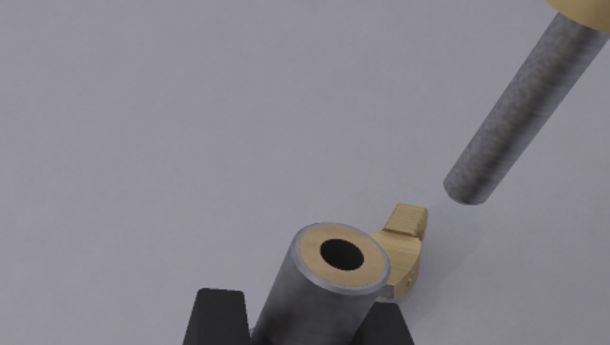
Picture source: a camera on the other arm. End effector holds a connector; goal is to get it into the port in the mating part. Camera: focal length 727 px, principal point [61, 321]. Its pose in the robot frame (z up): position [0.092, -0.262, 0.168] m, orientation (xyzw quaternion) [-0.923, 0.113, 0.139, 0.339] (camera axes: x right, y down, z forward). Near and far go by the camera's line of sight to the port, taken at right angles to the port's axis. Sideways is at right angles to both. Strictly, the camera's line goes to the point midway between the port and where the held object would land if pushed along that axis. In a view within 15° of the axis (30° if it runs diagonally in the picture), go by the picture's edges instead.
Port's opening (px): [341, 254]
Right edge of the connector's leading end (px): [476, 201]
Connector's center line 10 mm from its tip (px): [528, 101]
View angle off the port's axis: 49 degrees
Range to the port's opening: 8.3 cm
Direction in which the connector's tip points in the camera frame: [-0.11, 0.62, 0.78]
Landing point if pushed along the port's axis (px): [405, 280]
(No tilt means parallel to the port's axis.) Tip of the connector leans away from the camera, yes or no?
No
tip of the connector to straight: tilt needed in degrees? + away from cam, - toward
+2°
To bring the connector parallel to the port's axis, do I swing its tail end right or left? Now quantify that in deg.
3 degrees left
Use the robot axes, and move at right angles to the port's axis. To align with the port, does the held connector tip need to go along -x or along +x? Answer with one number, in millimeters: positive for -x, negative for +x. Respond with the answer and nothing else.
5.1
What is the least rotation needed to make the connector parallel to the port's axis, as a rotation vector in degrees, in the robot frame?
[0, -4, 0]
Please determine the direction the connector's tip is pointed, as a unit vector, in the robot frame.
[-0.43, 0.07, -0.90]
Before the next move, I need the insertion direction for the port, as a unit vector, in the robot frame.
[-0.38, 0.07, -0.92]
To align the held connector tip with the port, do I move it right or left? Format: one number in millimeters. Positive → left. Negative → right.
6.8
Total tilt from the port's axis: 4 degrees
